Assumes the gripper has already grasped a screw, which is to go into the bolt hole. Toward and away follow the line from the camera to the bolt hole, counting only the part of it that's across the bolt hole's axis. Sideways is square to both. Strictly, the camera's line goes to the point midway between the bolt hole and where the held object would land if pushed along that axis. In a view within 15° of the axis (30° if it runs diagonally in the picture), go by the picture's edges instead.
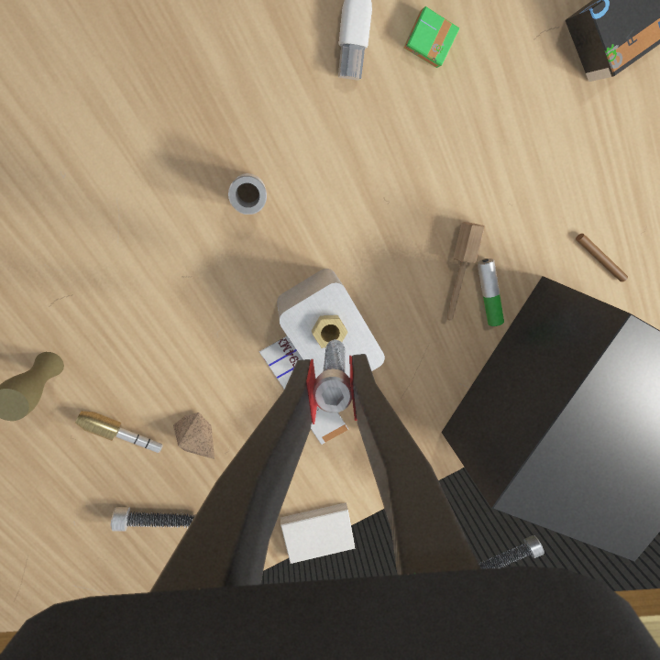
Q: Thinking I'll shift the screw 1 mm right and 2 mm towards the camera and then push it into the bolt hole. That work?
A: No. That move goes the wrong way. Tilt the screw's tail end 8° right and 7° away from the camera, pivoting on its leading end. Move the screw 1 mm right and 2 mm away from the camera. Then push it straight in.
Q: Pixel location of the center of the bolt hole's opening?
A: (330, 333)
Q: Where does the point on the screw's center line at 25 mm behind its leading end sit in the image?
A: (334, 366)
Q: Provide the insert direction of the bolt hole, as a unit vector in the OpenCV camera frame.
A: [-0.14, -0.34, 0.93]
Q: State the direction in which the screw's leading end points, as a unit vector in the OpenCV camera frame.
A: [0.03, -0.28, 0.96]
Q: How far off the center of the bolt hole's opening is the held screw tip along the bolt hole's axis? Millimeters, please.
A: 26 mm
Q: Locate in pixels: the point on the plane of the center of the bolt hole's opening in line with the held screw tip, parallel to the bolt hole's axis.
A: (328, 330)
